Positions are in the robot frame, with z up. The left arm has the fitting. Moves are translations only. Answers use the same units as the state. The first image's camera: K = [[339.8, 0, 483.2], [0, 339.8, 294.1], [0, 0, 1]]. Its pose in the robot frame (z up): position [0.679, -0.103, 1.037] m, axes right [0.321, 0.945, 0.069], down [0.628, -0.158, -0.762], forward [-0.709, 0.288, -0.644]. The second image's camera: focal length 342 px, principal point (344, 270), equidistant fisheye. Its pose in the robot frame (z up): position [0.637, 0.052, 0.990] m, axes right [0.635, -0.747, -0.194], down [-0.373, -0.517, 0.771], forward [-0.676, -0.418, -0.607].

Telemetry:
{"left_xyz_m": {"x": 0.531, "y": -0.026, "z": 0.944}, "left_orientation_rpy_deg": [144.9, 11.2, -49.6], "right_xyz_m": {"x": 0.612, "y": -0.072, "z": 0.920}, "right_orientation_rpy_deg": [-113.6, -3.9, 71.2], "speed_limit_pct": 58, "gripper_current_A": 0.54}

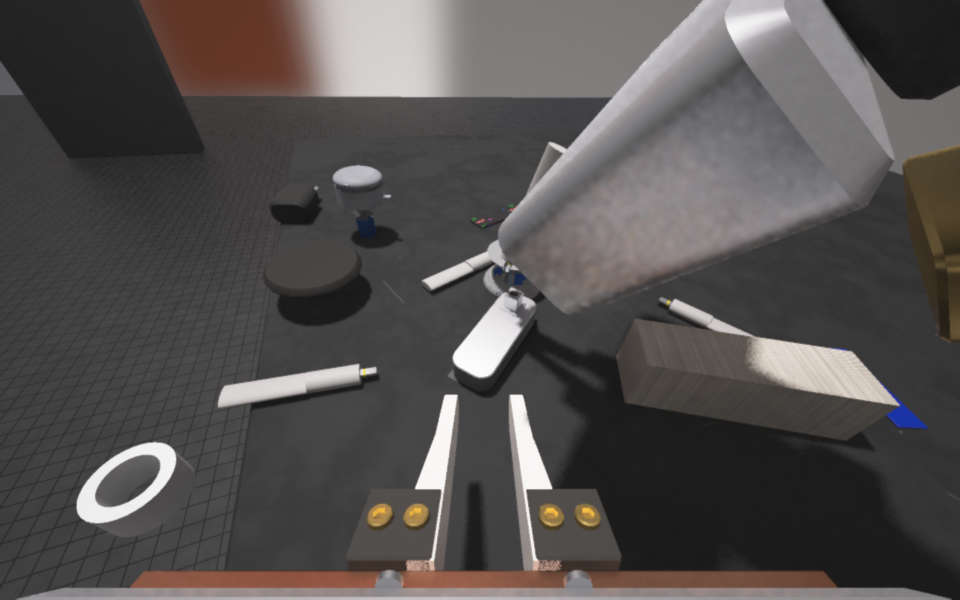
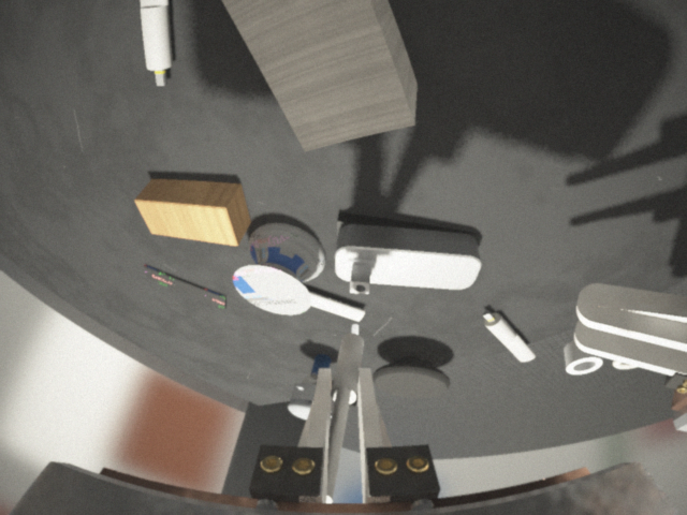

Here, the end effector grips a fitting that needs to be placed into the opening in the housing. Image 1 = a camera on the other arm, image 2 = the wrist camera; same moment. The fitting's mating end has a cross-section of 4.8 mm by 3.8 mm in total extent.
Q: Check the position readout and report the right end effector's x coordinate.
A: 0.612
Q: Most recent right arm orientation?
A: [-113.6, -3.9, 71.2]
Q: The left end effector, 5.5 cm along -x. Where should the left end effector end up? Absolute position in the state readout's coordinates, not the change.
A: {"x": 0.476, "y": -0.026, "z": 0.944}
